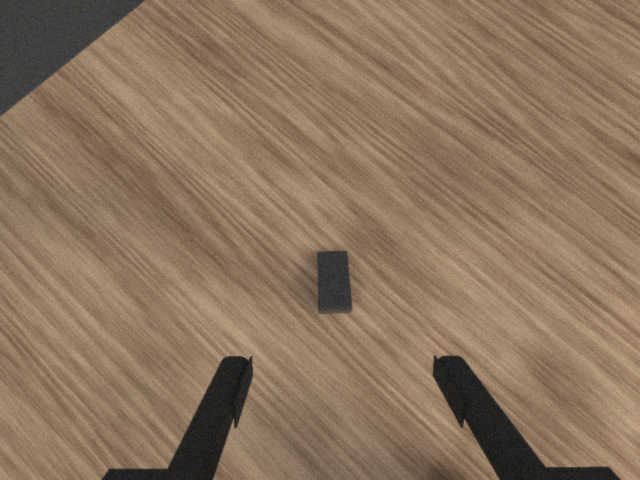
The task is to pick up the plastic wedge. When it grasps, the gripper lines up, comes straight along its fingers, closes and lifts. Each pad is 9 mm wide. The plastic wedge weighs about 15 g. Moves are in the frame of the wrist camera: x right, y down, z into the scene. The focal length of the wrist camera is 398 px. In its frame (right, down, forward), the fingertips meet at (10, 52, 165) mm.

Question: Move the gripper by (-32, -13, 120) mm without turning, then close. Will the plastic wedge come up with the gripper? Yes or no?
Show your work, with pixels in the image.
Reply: Open fingertips: (236, 294) and (341, 294)
Their height above the table: 6 mm
Way in: a finger hits the plastic wedge at (343, 310).
Answer: No

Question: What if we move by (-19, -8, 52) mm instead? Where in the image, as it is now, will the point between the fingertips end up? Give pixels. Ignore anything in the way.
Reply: (302, 321)

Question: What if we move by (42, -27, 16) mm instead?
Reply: (432, 295)
